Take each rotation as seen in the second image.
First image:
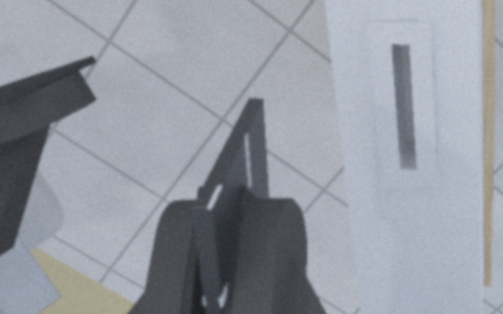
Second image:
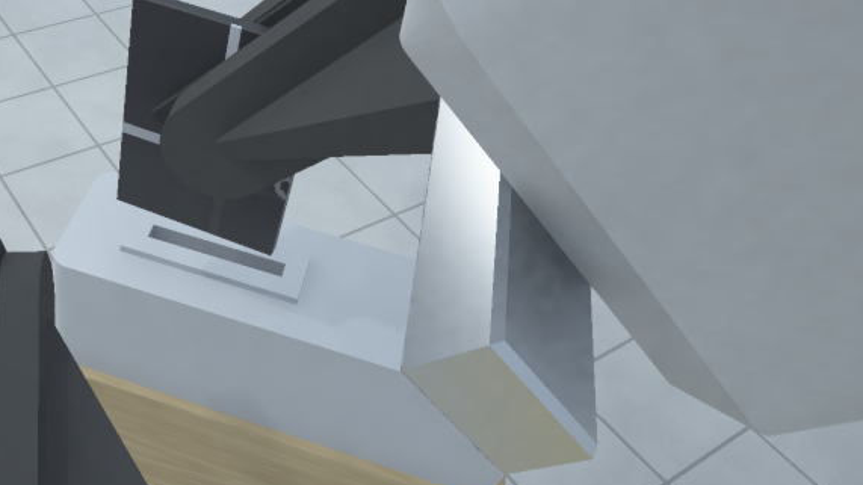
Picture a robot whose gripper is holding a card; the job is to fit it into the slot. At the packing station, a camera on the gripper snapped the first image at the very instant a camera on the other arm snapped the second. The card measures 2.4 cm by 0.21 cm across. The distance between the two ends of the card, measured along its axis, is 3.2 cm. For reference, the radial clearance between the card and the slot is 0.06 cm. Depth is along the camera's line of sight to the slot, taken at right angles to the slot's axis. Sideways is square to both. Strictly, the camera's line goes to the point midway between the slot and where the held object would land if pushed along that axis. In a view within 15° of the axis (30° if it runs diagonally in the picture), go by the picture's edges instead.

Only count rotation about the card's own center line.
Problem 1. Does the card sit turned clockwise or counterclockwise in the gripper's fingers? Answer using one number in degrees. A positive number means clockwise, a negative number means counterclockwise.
7
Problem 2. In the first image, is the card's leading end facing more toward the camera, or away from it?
away
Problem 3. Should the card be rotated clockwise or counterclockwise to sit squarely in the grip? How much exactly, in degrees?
counterclockwise, 7°
